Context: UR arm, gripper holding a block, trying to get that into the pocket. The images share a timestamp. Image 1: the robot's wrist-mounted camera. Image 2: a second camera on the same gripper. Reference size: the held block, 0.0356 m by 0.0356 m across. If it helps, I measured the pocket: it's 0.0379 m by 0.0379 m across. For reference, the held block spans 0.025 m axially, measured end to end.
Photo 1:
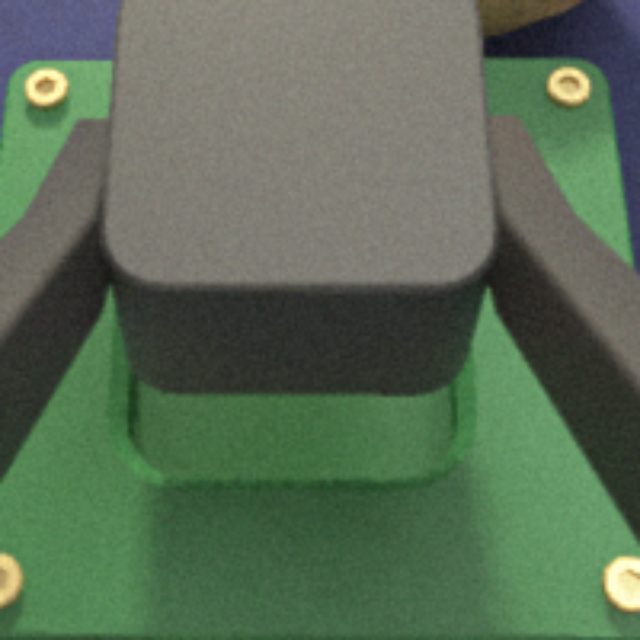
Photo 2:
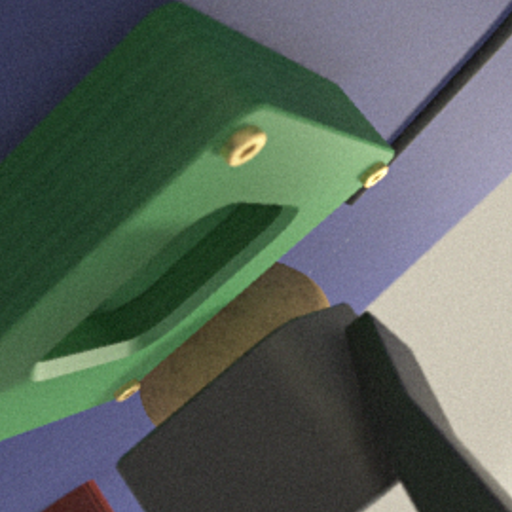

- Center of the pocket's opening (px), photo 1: (291, 315)
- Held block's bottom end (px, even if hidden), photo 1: (296, 241)
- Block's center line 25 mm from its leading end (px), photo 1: (298, 116)
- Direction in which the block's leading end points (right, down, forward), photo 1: [0.02, 0.53, 0.85]
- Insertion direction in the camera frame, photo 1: [0.02, 0.53, 0.85]
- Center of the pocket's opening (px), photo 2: (175, 288)
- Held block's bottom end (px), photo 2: (238, 377)
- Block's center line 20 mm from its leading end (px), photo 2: (317, 487)
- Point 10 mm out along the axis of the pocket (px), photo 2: (211, 339)
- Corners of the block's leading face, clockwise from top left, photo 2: (103, 471), (281, 321), (351, 299), (207, 419)
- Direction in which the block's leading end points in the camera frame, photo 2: [-0.60, -0.76, 0.26]
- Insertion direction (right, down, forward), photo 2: [-0.60, -0.75, 0.26]
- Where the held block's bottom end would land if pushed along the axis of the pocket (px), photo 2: (175, 290)
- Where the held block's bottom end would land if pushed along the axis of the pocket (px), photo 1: (295, 309)

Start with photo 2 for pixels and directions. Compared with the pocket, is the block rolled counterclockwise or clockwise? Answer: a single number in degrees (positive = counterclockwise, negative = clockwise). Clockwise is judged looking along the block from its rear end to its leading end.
0

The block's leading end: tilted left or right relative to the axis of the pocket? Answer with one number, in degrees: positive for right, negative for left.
0

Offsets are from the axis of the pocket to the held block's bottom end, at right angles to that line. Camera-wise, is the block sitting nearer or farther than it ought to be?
farther

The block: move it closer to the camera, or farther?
Closer

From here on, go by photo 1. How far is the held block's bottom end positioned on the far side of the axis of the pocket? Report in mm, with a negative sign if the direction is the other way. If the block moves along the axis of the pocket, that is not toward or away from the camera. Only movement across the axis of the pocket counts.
0.8
